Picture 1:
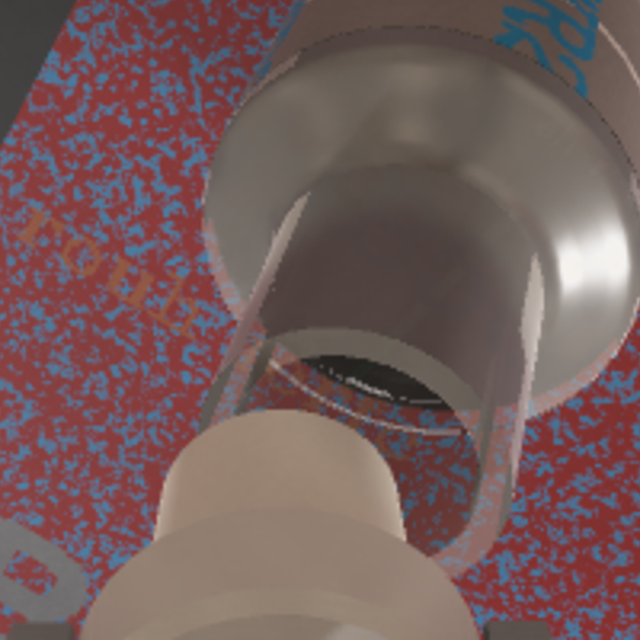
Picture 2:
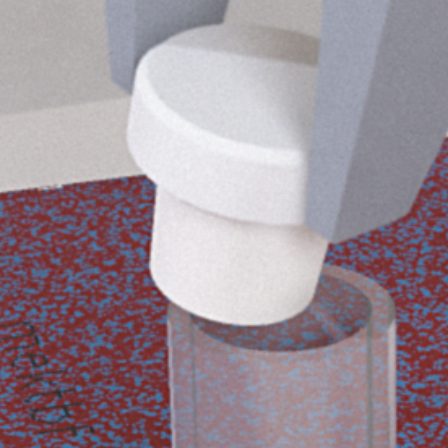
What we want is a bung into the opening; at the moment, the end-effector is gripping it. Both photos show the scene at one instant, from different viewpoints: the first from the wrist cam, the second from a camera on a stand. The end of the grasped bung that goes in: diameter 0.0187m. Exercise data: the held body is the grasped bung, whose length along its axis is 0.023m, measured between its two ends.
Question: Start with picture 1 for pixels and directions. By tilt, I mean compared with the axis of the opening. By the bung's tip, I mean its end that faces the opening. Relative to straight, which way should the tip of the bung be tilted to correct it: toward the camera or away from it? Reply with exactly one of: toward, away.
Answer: toward
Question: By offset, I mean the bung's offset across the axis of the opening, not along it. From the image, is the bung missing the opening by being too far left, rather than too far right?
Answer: Yes
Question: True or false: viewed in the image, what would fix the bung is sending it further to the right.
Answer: True
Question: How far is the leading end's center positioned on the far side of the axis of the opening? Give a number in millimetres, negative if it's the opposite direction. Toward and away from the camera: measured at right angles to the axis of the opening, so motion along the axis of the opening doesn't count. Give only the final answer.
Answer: 3.4
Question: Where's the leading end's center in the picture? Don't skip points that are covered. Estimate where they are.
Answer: [279, 509]
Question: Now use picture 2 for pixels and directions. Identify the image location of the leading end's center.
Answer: [232, 274]
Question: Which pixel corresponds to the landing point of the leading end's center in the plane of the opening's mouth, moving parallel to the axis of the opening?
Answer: [233, 301]
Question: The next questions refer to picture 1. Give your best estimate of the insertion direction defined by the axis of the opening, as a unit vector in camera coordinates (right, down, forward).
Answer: [0.22, -0.34, 0.91]
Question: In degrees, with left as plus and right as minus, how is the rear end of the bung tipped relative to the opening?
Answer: -13°
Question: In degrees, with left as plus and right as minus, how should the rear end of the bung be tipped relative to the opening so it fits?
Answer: +13°
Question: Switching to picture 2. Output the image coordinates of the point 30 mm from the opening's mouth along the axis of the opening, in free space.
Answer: [275, 38]
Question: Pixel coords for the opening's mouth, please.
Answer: [280, 309]
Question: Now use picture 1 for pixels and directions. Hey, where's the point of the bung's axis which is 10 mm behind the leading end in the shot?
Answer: [279, 611]
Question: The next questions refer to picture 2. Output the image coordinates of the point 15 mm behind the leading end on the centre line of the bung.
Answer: [254, 154]
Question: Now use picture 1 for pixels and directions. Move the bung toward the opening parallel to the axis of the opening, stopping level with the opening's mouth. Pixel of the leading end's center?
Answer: [289, 480]
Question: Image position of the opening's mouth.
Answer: [352, 464]
